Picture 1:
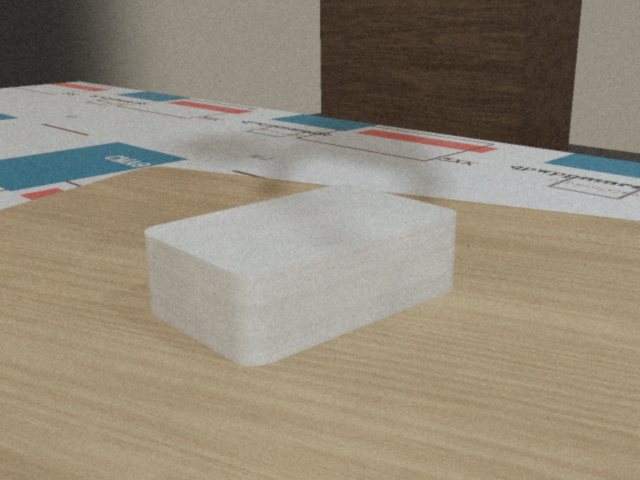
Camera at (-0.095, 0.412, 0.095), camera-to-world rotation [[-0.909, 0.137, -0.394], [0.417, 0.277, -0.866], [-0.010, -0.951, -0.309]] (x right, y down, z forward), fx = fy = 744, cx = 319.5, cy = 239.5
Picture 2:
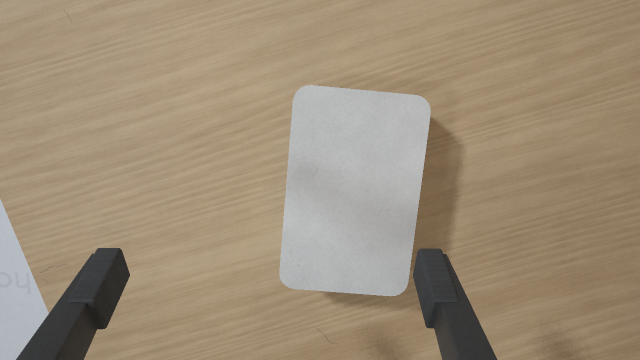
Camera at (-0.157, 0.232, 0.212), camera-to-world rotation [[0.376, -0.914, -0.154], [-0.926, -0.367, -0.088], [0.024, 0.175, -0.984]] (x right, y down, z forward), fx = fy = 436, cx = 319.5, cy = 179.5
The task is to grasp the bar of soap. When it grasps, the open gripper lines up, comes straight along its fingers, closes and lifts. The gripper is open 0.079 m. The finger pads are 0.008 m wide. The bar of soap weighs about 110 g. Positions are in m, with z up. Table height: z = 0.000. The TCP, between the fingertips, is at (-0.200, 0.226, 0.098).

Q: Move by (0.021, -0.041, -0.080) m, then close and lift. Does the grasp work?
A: No.

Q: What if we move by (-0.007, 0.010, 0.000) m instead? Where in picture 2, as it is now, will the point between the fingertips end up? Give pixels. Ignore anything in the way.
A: (229, 271)

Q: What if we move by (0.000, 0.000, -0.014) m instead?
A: (275, 245)

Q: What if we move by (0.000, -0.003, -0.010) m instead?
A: (283, 251)
